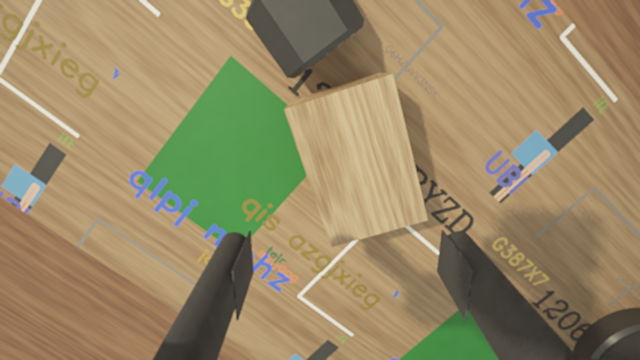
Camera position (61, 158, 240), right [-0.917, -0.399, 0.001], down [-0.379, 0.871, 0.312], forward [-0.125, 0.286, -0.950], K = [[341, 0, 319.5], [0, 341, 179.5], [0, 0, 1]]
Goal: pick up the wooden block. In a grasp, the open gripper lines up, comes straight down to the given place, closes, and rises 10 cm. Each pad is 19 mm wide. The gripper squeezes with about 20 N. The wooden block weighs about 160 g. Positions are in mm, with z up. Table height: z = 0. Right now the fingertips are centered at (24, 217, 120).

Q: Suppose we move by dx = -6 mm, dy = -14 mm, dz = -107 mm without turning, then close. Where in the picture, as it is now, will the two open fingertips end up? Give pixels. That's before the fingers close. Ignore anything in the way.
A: (296, 158) and (404, 157)

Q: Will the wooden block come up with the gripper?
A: No.
